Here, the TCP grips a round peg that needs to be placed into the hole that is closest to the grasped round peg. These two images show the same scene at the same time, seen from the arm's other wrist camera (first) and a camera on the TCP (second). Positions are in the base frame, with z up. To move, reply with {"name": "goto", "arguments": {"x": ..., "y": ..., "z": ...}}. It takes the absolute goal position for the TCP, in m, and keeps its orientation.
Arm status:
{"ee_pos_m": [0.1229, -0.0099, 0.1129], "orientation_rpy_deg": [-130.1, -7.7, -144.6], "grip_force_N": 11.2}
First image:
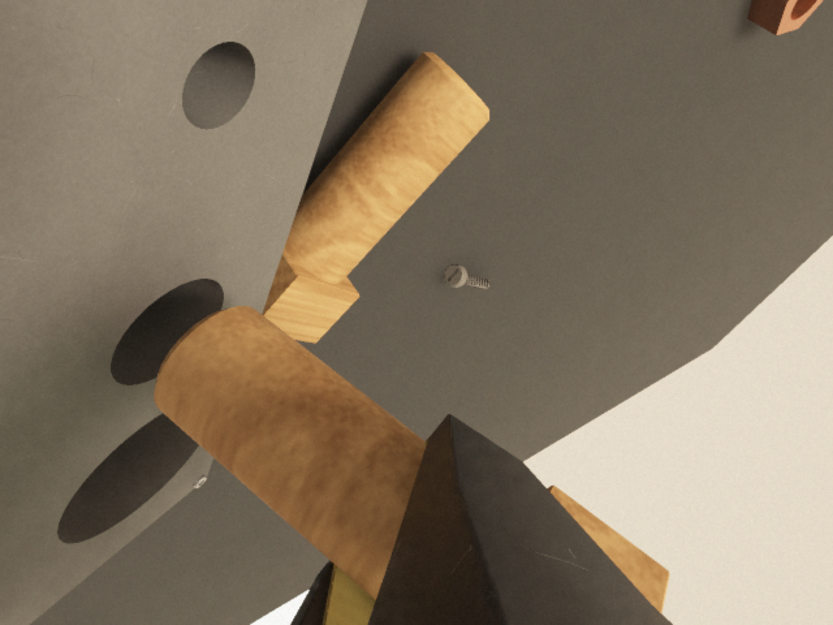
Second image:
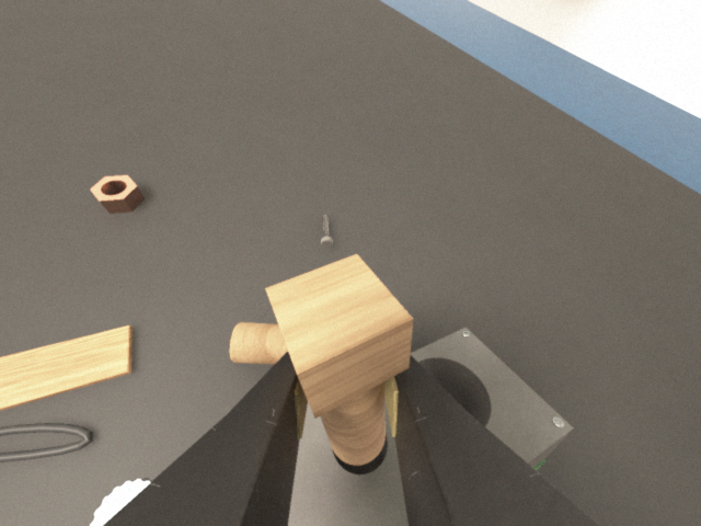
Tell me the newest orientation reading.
[-130.1, -7.7, -144.6]
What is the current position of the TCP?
[0.1229, -0.0099, 0.1129]
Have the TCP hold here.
{"name": "goto", "arguments": {"x": 0.1229, "y": -0.0099, "z": 0.1129}}
